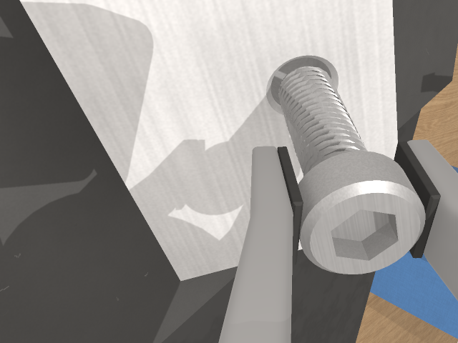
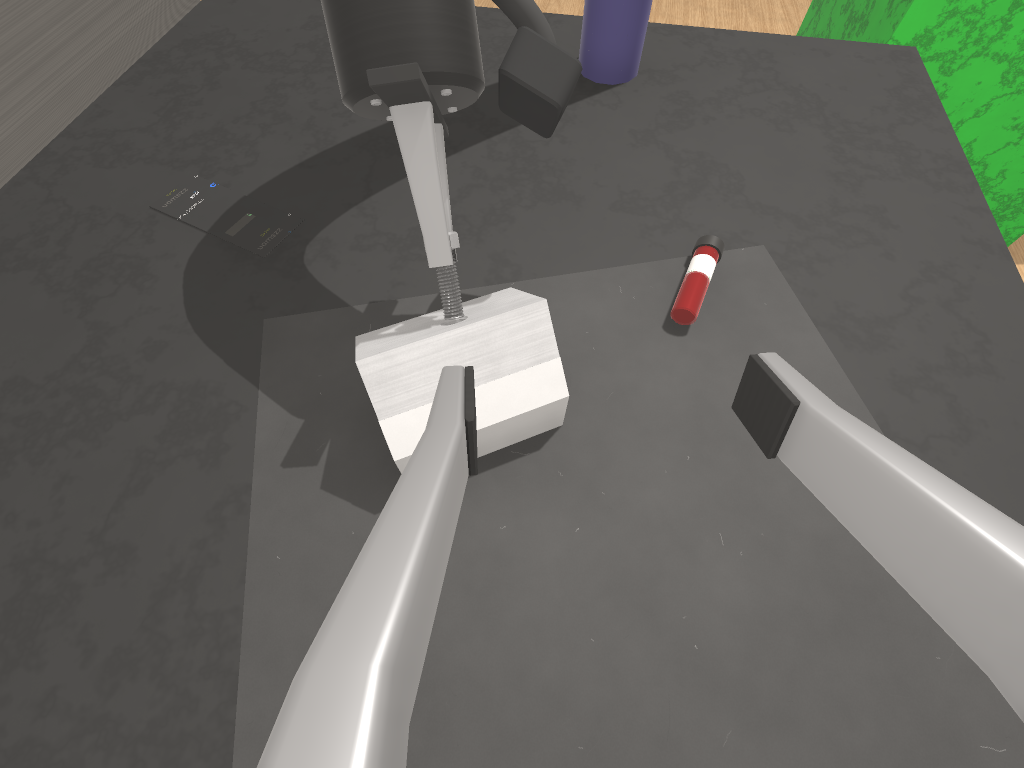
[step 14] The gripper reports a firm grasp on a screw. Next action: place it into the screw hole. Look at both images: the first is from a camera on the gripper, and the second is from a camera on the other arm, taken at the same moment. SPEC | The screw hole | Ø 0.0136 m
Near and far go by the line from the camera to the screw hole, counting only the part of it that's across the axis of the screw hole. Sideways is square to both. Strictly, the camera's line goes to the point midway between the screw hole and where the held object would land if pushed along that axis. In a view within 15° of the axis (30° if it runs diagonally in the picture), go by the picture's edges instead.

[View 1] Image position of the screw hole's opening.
[302, 87]
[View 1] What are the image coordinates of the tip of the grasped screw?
[304, 89]
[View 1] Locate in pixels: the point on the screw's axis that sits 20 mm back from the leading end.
[325, 140]
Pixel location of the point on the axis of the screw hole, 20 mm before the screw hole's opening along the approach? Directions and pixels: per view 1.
[326, 146]
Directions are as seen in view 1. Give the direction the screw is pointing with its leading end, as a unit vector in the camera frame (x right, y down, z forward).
[-0.08, -0.59, 0.80]
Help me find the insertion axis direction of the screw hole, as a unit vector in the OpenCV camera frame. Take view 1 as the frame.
[-0.13, -0.68, 0.72]
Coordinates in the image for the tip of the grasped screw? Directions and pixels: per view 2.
[454, 317]
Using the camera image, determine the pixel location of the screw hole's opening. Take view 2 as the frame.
[454, 320]
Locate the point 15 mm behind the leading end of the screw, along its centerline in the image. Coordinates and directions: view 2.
[449, 290]
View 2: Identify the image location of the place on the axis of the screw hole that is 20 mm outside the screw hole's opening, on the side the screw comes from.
[443, 286]
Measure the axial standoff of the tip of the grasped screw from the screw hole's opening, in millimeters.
1.8
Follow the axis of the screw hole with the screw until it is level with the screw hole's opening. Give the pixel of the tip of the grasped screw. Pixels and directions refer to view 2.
[455, 320]
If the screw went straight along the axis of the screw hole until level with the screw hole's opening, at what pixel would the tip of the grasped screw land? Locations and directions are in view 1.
[302, 85]
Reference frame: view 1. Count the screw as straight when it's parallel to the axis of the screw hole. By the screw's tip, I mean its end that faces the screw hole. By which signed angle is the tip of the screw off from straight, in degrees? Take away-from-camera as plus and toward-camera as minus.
+8°
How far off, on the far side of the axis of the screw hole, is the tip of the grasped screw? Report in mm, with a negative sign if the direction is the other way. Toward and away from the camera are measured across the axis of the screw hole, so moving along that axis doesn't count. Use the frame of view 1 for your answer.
-0.6
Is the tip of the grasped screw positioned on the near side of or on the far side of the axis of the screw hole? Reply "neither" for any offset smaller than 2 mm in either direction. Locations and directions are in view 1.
neither
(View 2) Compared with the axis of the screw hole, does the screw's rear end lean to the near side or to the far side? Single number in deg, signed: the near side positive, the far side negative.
-2
